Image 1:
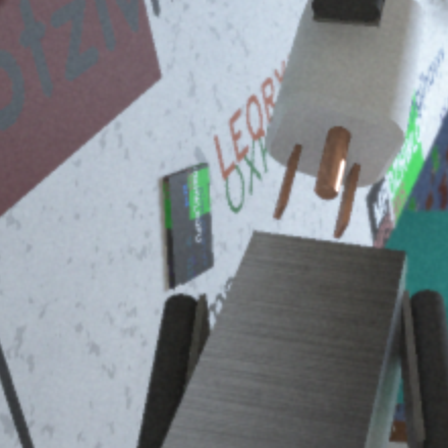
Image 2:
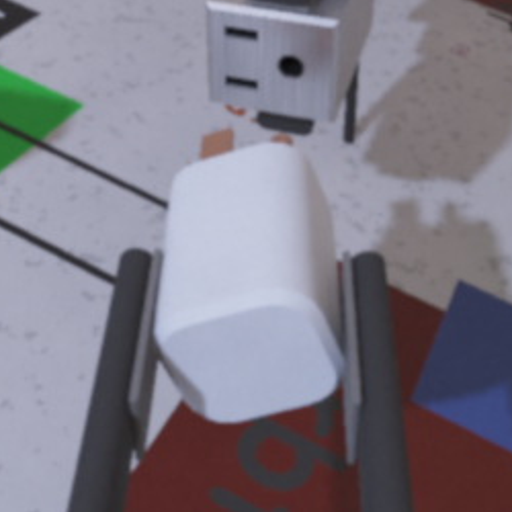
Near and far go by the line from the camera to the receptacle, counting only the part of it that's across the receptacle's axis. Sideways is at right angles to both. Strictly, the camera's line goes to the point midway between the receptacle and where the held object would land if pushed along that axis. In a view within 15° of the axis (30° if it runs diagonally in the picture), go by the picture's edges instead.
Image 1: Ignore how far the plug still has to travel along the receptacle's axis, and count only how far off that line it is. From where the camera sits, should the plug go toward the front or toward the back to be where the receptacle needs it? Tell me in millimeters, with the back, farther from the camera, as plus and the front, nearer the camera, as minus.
+1.8 mm
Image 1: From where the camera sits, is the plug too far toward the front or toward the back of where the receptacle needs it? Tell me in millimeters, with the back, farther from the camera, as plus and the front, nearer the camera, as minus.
-1.8 mm
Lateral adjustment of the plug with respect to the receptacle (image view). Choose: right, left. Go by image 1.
Right
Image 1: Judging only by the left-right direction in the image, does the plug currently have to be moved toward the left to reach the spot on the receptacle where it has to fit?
No
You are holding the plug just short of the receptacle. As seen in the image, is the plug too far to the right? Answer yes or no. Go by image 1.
No
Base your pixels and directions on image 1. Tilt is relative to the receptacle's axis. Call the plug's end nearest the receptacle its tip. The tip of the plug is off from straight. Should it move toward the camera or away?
toward
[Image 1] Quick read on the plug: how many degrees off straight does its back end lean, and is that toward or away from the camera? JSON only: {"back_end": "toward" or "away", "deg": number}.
{"back_end": "toward", "deg": 16}
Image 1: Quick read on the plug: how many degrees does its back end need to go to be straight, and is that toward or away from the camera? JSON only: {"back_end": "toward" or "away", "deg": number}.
{"back_end": "away", "deg": 16}
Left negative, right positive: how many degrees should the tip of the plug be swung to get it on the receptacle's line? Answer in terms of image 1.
-5°
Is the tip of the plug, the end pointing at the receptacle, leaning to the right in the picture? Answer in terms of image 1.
Yes
